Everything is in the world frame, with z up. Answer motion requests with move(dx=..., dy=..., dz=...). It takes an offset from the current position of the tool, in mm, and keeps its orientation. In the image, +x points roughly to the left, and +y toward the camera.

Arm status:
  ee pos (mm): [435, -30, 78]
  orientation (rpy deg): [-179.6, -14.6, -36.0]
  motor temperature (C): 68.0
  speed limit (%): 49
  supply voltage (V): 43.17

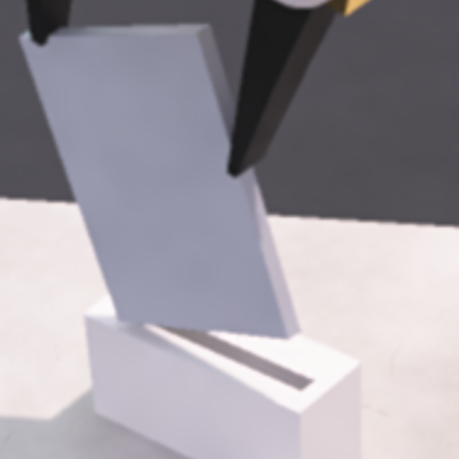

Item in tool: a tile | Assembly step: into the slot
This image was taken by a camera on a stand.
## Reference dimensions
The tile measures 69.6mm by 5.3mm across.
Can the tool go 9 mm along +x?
move(dx=9, dy=0, dz=0)
